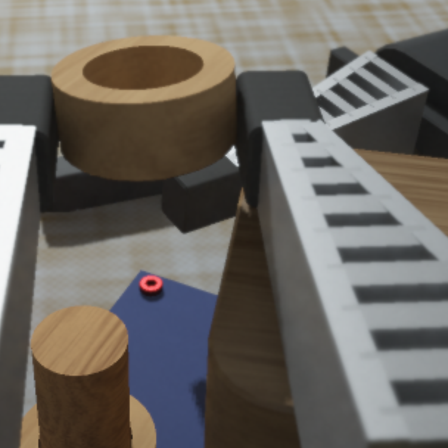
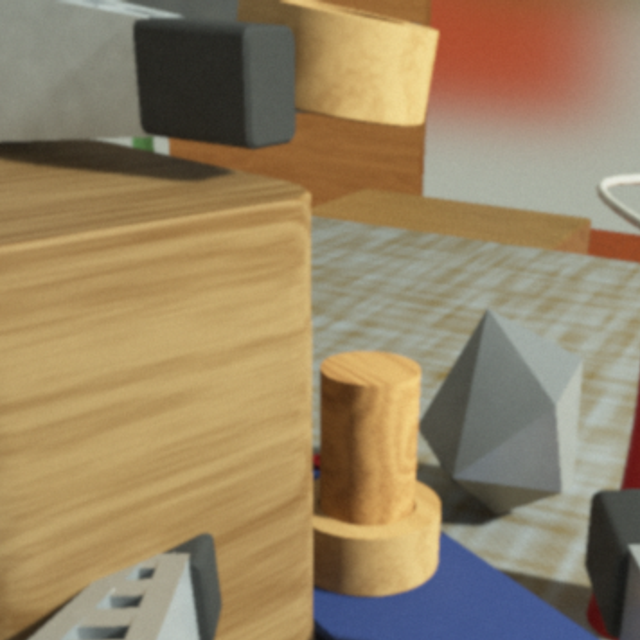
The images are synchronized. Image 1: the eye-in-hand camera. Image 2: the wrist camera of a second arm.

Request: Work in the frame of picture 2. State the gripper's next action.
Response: Swing the grasped part's upper end 8 degrees left, pivoting on its bottom. Shift the grasped part 6.5 mm right and 9.4 mm away from the camera. Then guide it straight on.
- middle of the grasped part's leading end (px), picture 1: [148, 139]
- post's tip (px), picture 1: [79, 339]
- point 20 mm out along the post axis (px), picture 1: [74, 241]
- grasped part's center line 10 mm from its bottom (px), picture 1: [143, 73]
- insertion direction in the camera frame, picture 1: [-0.01, 0.86, 0.51]
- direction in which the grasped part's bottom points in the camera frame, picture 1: [0.06, 0.91, 0.41]
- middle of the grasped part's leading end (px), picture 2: [328, 104]
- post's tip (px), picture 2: [370, 367]
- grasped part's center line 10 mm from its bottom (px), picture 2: [339, 19]
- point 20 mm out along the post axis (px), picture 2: [373, 237]
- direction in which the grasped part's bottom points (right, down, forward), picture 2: [-0.19, 0.86, 0.47]
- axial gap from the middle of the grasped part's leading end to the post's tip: 38.7 mm
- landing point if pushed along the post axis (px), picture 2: [327, 387]
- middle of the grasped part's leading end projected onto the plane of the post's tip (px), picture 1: [149, 341]
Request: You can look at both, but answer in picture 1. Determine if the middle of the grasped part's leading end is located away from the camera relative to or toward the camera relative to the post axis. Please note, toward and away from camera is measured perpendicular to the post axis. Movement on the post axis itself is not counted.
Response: toward
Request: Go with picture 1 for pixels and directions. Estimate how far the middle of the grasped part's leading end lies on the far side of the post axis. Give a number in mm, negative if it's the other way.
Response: -1.4
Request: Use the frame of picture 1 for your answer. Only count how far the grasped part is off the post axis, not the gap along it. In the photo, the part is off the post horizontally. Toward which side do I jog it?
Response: The left side
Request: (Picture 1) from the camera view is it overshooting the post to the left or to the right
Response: to the right
